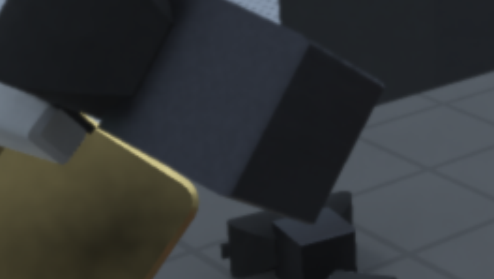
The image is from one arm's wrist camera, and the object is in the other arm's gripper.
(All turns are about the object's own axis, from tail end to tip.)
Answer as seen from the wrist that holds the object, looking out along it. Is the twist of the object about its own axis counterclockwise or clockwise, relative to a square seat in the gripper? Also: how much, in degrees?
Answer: clockwise, 14°
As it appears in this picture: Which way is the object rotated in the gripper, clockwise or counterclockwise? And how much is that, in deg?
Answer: counterclockwise, 14°
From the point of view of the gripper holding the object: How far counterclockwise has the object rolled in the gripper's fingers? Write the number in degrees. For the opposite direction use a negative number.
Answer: -14
